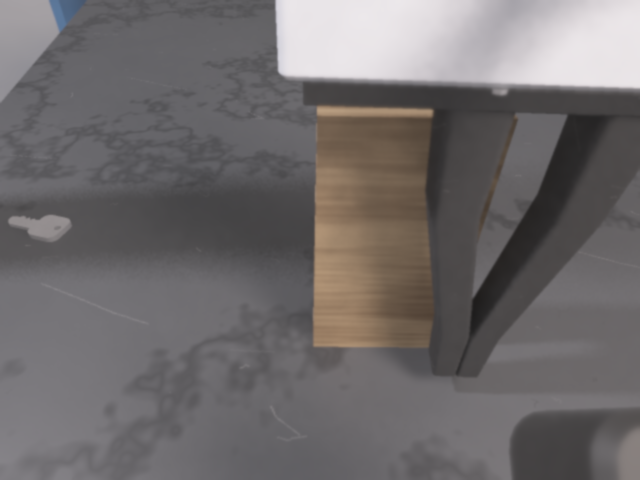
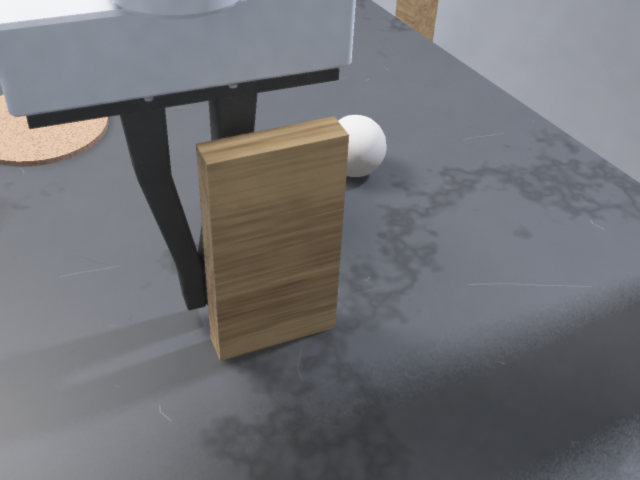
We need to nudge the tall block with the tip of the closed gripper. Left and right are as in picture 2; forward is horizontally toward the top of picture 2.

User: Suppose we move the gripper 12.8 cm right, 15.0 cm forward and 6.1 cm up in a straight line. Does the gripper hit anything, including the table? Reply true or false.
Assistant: false
